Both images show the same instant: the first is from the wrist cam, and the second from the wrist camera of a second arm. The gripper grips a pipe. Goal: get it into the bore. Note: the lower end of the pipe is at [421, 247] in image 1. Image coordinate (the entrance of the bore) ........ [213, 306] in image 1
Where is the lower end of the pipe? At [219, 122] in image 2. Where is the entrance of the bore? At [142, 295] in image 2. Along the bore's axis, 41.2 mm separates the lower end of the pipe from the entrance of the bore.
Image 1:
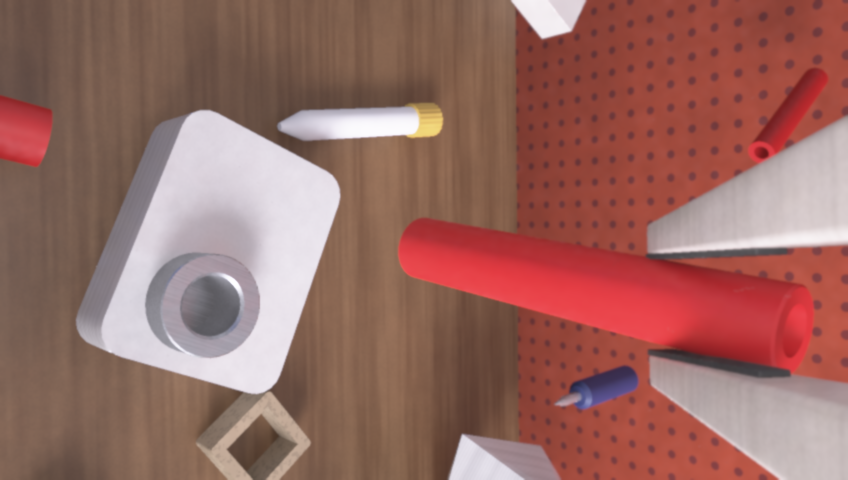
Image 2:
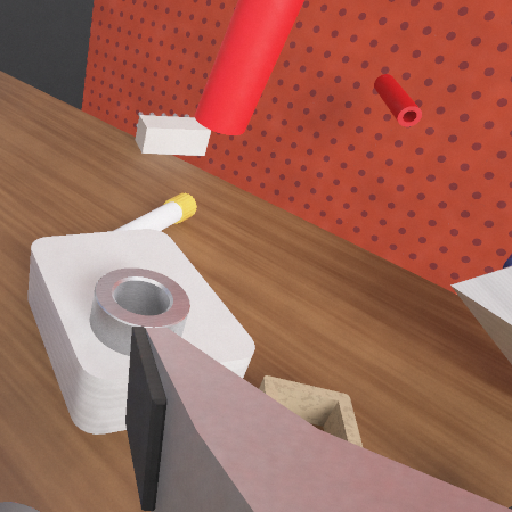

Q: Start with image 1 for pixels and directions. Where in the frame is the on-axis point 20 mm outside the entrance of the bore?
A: [246, 312]
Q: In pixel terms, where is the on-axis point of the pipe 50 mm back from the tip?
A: [573, 281]
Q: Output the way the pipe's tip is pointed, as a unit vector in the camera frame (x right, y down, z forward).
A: [-0.66, -0.14, 0.74]
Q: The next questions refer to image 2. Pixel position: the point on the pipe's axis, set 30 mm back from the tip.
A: [260, 23]
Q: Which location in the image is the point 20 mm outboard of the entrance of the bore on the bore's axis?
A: [154, 239]
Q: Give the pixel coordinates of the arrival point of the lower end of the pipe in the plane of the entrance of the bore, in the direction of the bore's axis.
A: [189, 233]
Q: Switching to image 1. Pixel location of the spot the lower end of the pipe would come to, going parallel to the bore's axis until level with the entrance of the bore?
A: [337, 244]
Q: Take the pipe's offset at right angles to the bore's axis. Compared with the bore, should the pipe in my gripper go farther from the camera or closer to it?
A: It should go closer to the camera.
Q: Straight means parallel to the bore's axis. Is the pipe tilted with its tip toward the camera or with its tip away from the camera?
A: It's tilted 3° with its tip toward the camera.
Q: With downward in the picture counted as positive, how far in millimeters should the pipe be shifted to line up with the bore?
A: +21.3 mm
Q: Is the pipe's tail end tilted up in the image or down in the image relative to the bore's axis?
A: down
